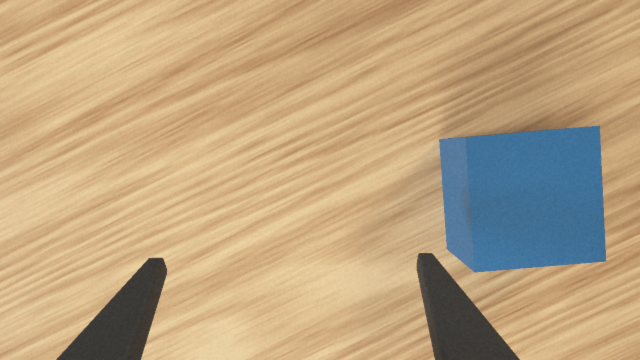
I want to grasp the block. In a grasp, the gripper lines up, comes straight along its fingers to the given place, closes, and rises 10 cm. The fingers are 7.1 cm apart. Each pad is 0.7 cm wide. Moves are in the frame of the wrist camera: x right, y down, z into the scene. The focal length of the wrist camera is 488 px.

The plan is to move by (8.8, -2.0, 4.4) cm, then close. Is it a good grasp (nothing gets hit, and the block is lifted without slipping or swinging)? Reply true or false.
true

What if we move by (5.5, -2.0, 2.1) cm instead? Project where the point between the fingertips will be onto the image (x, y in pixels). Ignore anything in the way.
(465, 188)

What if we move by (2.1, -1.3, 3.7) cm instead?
(354, 208)
